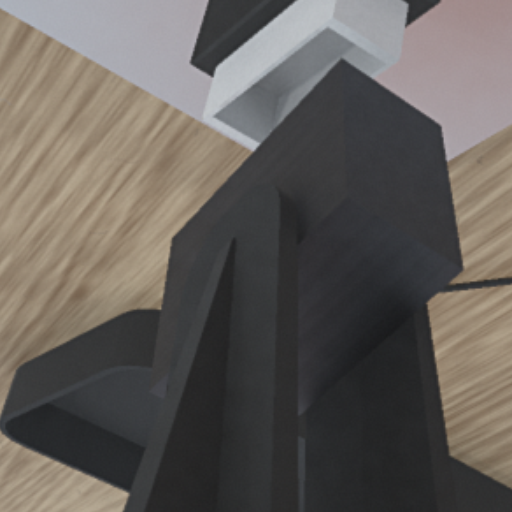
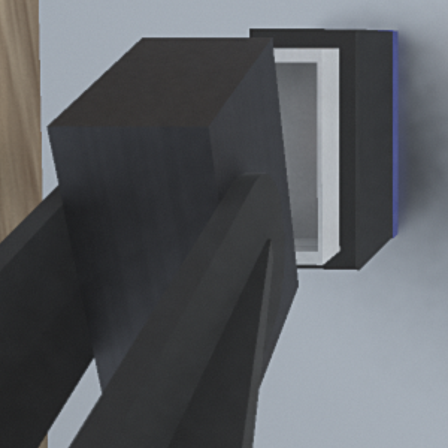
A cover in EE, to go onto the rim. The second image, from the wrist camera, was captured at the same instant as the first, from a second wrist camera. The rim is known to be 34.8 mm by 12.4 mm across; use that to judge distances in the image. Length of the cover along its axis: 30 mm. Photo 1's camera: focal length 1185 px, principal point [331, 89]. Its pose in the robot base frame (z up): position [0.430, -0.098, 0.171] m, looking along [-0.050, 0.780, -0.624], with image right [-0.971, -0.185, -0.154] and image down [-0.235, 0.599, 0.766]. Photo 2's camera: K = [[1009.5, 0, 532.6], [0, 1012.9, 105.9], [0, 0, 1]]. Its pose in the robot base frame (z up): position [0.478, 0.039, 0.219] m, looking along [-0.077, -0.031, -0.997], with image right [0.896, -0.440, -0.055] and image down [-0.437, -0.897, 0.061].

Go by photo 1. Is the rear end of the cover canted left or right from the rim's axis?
right
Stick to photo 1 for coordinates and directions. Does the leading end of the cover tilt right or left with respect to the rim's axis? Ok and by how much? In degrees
left, 6.5°
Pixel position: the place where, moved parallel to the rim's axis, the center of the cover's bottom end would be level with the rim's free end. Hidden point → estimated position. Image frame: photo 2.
[257, 156]
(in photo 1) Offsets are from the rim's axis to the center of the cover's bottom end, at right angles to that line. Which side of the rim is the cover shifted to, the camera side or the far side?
The far side, 2.2 mm.
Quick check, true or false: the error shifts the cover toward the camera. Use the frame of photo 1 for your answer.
False
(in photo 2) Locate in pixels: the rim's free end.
[284, 157]
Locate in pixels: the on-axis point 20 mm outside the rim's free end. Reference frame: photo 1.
[271, 200]
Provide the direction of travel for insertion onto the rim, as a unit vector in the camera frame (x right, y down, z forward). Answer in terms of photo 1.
[0.15, -0.77, 0.62]
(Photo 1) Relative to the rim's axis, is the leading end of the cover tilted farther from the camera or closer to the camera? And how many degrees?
farther, 18.8°
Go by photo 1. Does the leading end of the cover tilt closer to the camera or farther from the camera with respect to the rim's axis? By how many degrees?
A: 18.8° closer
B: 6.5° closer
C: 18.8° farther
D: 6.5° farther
C
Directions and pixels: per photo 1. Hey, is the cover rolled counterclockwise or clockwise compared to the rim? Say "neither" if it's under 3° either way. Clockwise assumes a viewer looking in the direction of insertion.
neither
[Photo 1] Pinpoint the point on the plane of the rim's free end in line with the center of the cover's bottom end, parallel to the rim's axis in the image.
[318, 105]
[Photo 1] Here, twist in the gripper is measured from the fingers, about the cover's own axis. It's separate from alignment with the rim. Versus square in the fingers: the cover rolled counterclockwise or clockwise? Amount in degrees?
0.0°
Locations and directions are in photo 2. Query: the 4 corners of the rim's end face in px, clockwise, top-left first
[245, 48], [321, 49], [322, 264], [247, 263]
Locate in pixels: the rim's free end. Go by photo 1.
[295, 91]
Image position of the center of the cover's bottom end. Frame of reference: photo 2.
[225, 167]
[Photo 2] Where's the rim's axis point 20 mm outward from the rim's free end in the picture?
[241, 172]
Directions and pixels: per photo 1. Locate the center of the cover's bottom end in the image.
[302, 182]
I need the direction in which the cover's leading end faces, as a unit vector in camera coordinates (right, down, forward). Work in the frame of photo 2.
[0.00, -0.39, 0.92]
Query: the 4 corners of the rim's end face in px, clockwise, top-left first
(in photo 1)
[201, 119], [332, 16], [399, 60], [263, 155]
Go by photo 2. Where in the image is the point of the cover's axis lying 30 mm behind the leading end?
[155, 279]
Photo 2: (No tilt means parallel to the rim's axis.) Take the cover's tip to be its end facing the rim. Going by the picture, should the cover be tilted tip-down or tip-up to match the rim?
tip-down
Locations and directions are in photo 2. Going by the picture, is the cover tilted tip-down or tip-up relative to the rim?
tip-up
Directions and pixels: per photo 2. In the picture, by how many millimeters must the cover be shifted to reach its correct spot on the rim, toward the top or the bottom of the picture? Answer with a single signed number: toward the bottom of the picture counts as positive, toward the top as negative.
+1.6 mm
